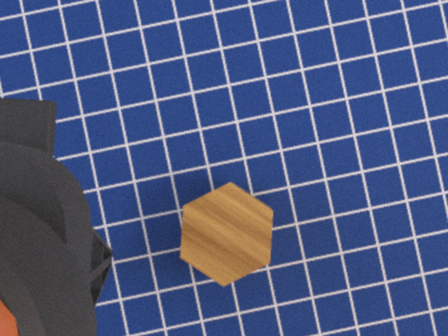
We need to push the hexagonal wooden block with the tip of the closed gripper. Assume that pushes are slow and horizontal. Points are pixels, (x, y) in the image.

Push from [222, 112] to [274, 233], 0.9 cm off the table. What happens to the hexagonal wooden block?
It slides, and turns clockwise by about 50° (seen from above).

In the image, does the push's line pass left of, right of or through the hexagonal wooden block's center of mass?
Right of it

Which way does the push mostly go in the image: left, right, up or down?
down
